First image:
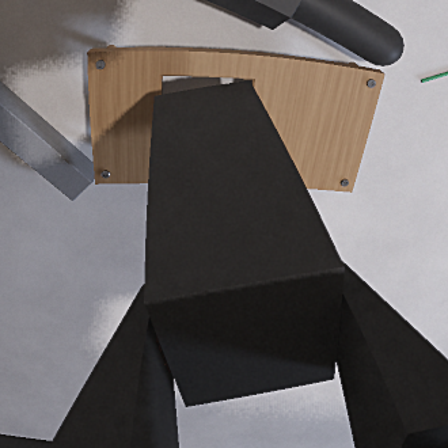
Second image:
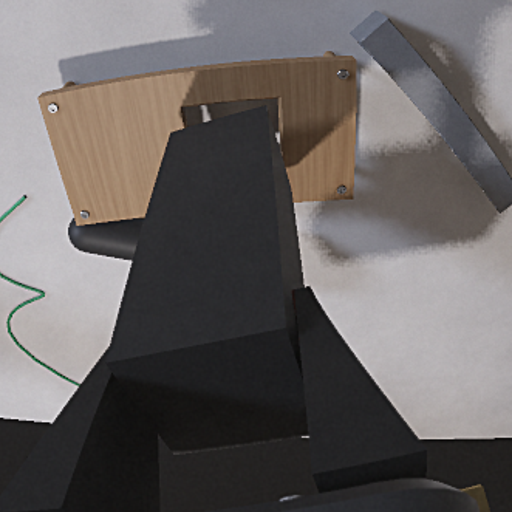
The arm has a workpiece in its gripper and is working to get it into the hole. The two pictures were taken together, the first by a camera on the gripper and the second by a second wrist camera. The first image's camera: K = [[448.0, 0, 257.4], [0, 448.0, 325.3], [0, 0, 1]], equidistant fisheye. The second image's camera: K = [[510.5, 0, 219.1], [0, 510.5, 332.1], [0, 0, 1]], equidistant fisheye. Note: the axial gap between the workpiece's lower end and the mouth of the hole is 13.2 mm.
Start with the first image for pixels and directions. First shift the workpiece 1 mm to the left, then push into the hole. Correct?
No. Tilt the workpiece's back end 3° to the left, pivoting on its tip. Turn it 12° clockwise, as seen from its back end. Then make that move, and slide it straight in.
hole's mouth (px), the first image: [204, 118]
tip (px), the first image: [208, 129]
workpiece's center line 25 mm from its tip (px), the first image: [214, 156]
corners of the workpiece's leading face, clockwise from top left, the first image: [154, 96], [250, 80], [257, 161], [171, 176]
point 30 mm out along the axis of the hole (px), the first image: [206, 147]
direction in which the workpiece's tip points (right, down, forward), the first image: [-0.17, -0.74, 0.65]
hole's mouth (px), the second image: [235, 145]
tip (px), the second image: [232, 160]
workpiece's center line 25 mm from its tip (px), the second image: [231, 193]
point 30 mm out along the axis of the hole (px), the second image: [237, 180]
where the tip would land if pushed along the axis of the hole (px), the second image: [232, 146]
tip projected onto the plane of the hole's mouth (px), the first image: [207, 117]
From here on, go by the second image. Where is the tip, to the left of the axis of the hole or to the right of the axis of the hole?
left
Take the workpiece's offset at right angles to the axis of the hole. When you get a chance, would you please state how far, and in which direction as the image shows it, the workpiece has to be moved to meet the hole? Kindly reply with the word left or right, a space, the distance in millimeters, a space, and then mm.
right 1 mm
